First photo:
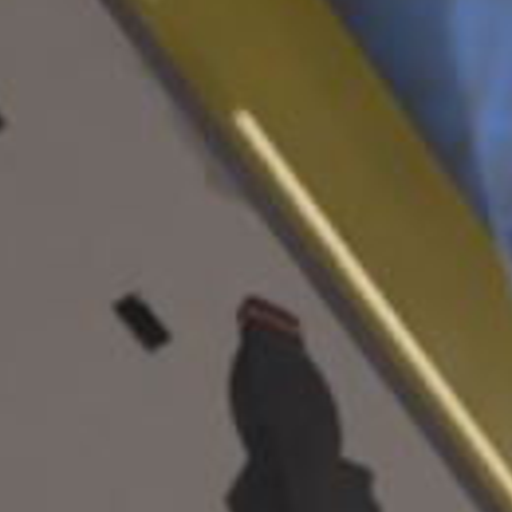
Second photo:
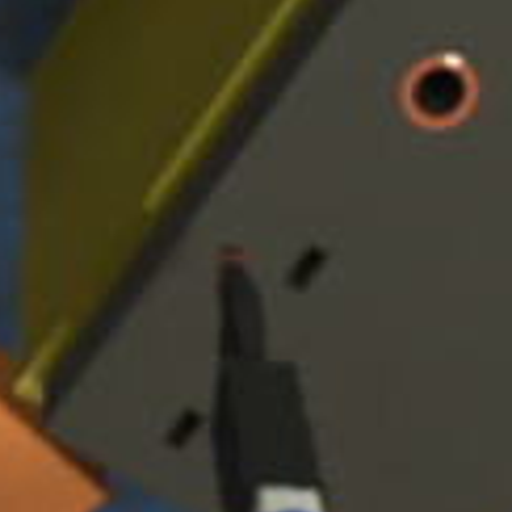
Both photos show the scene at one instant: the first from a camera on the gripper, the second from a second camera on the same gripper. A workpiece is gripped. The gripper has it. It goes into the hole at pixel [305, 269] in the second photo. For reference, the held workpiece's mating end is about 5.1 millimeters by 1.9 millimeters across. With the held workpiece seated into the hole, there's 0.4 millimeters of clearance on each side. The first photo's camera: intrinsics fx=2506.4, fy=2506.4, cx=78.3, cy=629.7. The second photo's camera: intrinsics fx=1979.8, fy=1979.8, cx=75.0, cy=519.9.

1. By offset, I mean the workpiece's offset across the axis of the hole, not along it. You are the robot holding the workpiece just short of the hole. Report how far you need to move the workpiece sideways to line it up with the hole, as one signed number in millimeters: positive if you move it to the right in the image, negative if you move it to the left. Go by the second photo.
+8.4 mm

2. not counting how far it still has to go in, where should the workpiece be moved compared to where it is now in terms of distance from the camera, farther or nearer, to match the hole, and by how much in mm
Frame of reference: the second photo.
farther, 9.5 mm

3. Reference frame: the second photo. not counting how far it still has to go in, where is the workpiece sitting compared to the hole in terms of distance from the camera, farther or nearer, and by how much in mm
nearer, 9.5 mm

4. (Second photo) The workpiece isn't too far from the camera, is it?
No, it isn't.

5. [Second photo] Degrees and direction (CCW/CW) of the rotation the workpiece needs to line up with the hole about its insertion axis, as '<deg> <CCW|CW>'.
27.5 CW

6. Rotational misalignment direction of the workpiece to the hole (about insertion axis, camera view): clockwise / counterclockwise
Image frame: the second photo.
counterclockwise

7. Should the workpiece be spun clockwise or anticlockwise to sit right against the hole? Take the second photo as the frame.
clockwise
